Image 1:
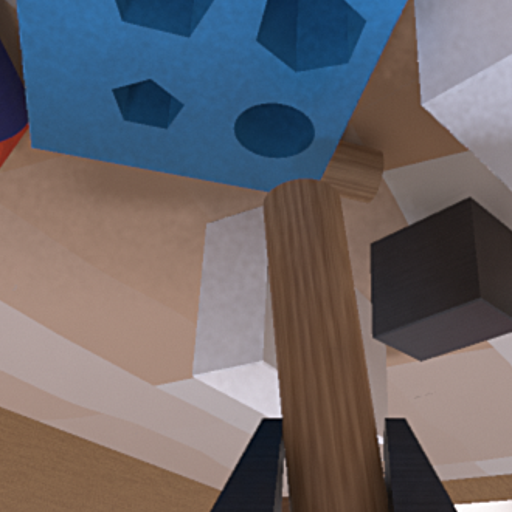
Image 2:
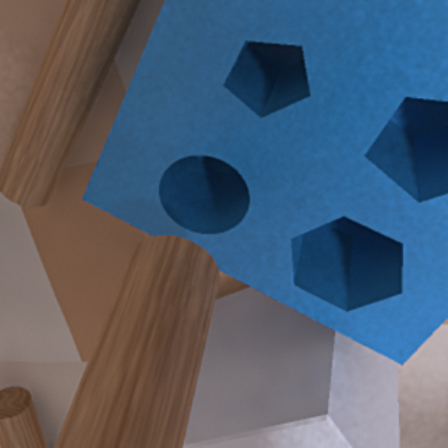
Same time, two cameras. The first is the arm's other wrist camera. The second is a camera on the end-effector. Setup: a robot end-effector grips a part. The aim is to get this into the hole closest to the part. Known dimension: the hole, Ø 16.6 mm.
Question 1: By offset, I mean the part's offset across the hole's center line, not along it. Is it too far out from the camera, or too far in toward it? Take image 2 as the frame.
Too far out from the camera, 5.9 mm.
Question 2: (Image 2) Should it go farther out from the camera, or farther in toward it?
Farther in toward the camera, 5.9 mm.
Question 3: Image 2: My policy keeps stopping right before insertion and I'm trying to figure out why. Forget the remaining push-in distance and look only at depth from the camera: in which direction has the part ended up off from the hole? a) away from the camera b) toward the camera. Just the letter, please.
a
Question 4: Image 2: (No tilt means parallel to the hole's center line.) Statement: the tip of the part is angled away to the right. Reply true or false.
false
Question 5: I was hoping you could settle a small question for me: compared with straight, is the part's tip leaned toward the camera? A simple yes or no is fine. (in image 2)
Yes
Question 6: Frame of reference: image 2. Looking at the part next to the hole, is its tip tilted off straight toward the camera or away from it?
Its tip is tilted off toward the camera.
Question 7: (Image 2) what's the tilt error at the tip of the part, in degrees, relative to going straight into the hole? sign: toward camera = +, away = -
+5.7°
